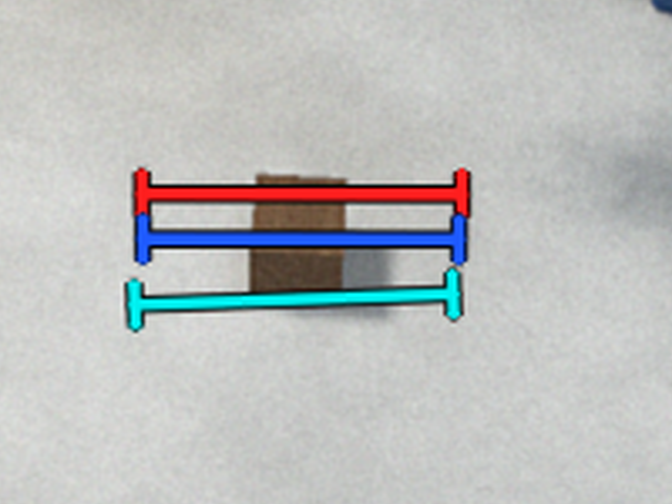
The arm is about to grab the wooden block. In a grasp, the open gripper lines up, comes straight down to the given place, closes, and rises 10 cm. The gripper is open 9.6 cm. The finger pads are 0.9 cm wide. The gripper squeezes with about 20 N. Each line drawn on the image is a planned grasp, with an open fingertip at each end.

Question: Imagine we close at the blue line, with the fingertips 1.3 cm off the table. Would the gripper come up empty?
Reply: No
